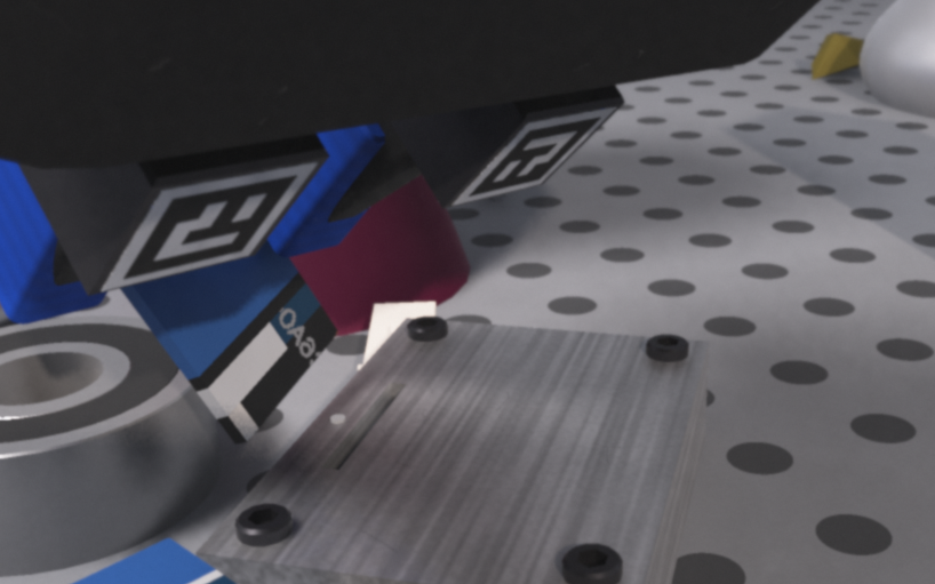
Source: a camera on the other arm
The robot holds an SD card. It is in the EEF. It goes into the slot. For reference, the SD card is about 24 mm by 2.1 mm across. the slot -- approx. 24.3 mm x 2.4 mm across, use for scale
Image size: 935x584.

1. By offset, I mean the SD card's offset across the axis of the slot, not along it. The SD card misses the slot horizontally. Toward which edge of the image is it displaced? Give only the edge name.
left
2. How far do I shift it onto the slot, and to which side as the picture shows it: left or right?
9 mm to the right
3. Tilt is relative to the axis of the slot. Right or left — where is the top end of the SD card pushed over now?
It is pushed over to the left.
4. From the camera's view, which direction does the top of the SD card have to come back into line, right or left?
Right
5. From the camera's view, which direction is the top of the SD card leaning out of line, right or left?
Left
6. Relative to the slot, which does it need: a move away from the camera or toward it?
toward
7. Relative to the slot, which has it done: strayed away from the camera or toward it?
away
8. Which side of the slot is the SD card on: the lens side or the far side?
the far side
